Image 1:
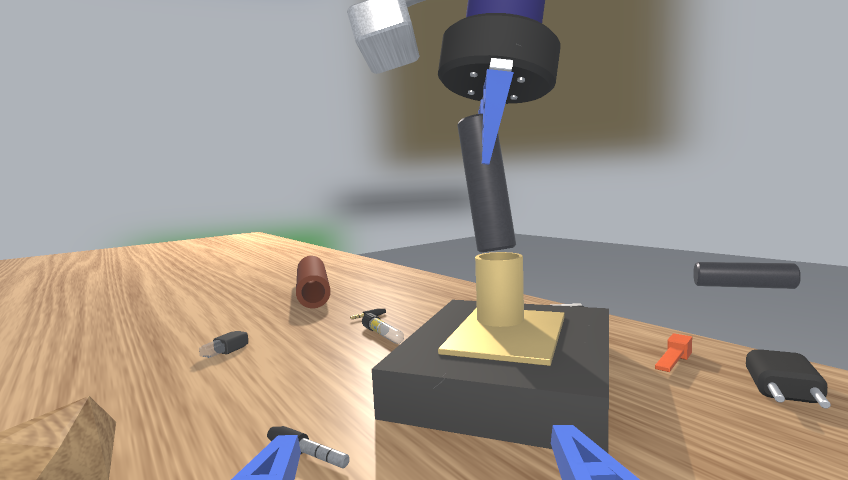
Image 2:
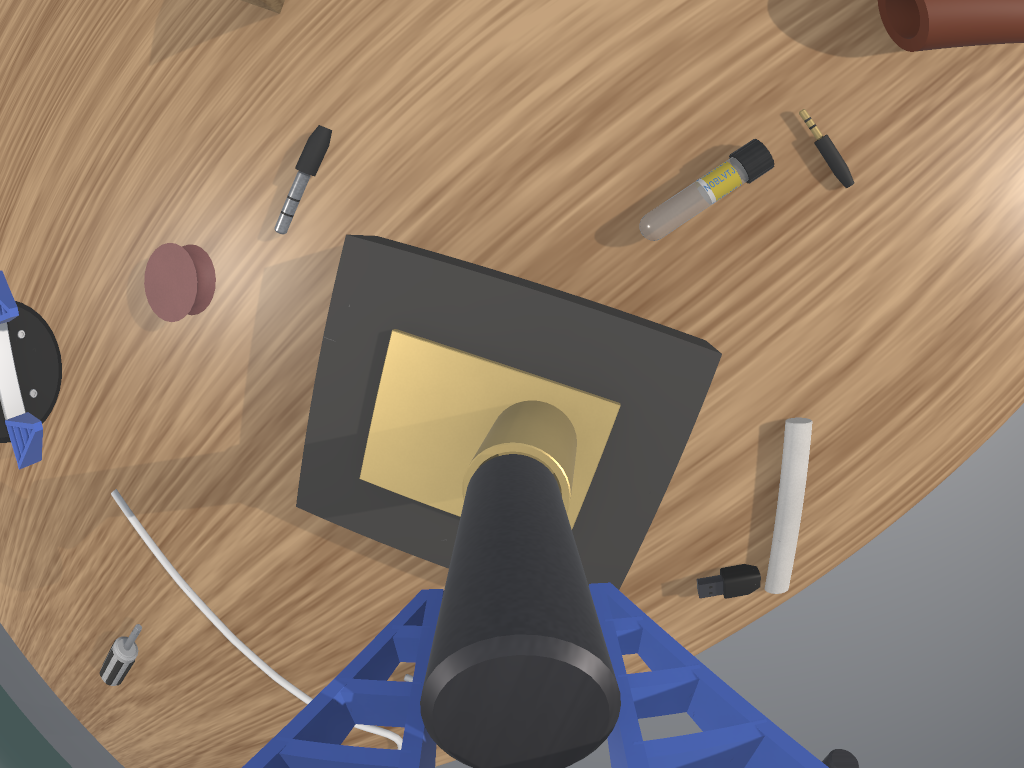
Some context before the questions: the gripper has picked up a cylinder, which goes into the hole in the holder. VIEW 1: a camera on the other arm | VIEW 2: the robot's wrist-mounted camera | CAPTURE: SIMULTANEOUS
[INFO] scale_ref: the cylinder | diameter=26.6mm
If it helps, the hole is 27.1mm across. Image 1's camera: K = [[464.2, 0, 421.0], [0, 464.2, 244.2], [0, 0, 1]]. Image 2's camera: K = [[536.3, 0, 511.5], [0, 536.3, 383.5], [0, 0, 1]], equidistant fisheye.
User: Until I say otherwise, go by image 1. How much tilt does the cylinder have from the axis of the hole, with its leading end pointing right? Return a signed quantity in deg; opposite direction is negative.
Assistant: +7.5
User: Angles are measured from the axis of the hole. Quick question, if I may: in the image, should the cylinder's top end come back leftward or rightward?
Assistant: It should come back 7.5° rightward.
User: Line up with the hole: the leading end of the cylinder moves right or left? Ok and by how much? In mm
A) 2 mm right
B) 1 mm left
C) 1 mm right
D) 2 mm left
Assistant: C
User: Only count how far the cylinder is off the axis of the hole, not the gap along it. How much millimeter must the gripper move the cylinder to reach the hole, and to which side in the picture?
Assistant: 1 mm to the right
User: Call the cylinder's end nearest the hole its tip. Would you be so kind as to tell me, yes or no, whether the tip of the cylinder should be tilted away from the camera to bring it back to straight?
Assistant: Yes
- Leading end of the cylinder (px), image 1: [497, 250]
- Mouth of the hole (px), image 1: [498, 256]
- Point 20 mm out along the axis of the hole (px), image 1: [498, 226]
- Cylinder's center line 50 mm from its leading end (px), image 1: [485, 177]
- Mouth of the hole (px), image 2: [515, 494]
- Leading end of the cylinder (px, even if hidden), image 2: [512, 497]
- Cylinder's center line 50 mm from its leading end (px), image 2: [515, 580]
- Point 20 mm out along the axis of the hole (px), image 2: [504, 527]
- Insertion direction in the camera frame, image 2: [0.15, -0.24, 0.96]
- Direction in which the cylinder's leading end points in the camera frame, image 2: [-0.01, -0.12, 0.99]
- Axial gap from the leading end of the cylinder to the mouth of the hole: 4 mm
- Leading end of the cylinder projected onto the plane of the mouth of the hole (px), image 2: [515, 491]
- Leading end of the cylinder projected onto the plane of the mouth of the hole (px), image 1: [497, 256]
